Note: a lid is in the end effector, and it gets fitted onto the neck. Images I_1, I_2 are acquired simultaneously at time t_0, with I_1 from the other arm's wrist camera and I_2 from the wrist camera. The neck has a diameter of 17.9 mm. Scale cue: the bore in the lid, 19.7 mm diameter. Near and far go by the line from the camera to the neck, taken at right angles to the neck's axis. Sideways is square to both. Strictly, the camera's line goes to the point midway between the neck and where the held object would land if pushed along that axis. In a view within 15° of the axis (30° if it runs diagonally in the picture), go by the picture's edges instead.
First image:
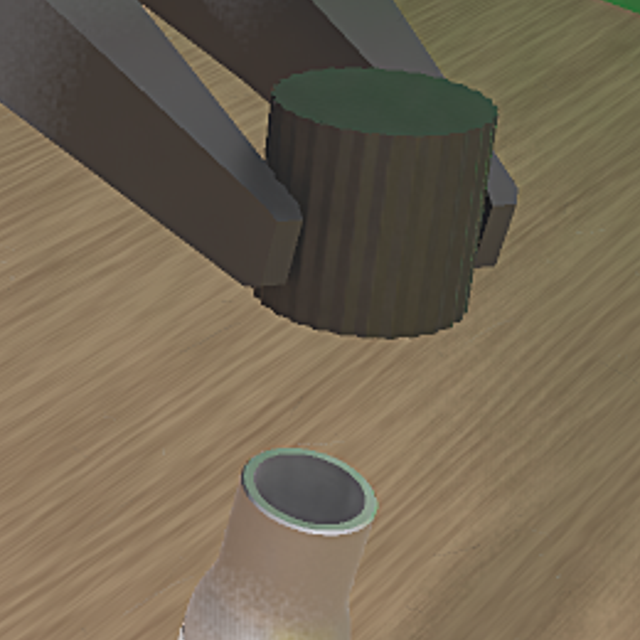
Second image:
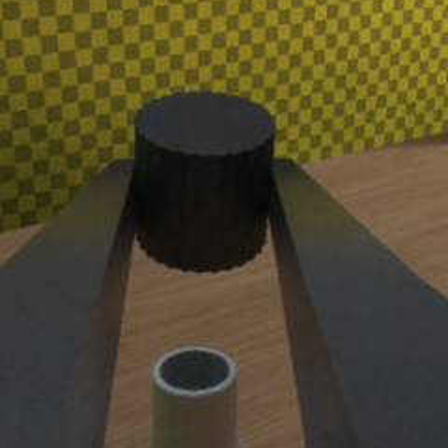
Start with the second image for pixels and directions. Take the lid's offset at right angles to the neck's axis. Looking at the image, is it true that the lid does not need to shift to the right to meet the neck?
Yes
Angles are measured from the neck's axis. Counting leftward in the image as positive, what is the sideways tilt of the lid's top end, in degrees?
-2°
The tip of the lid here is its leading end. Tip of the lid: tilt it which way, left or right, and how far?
2° to the right
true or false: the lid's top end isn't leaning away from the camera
true
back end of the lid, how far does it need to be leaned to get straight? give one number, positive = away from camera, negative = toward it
+10°
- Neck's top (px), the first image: x=309, y=488
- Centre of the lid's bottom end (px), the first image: x=358, y=294
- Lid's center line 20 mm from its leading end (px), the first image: x=378, y=138
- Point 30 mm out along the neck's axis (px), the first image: x=366, y=297
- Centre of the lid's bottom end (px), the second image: x=201, y=233
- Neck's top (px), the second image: x=194, y=369
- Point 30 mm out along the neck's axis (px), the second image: x=192, y=237
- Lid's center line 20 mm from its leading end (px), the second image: x=204, y=143
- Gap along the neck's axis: 30.8 mm
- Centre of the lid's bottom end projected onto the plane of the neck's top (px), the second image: x=202, y=368
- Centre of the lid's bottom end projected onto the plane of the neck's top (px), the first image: x=299, y=491
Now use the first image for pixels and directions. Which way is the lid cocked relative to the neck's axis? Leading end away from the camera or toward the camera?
Toward
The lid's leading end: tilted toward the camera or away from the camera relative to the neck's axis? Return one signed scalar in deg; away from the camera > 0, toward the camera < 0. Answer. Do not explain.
-7
